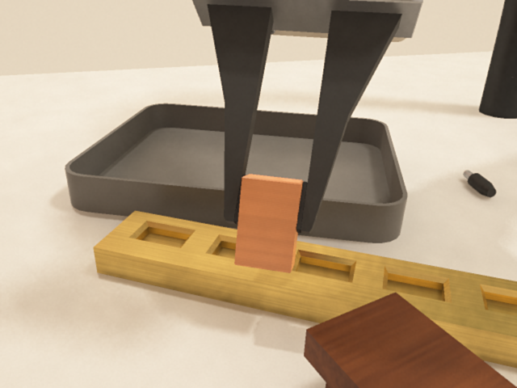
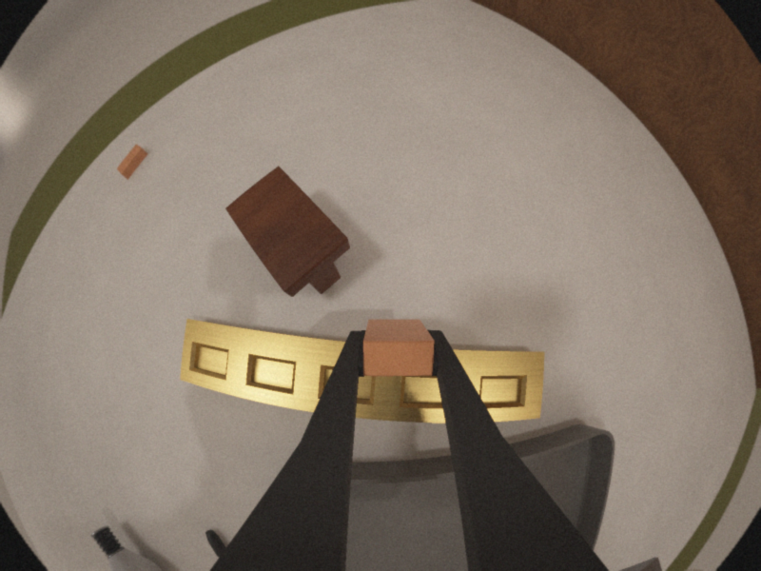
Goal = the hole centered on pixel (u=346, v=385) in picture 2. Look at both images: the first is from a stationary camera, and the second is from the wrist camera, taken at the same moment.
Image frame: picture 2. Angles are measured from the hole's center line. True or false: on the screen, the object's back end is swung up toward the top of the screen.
False
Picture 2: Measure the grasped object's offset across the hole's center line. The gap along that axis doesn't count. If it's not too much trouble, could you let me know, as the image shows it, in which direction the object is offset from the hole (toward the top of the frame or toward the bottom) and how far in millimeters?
Toward the top of the frame, 25.1 mm
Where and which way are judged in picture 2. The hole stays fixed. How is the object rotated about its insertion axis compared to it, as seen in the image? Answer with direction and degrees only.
counterclockwise 5 degrees
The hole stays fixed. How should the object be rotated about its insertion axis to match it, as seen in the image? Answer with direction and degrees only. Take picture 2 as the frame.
clockwise 5 degrees
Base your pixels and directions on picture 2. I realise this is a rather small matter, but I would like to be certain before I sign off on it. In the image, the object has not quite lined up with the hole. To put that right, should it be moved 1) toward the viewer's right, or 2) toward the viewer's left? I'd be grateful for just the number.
2
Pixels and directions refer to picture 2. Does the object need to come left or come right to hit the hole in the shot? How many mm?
Left, 22.4 mm
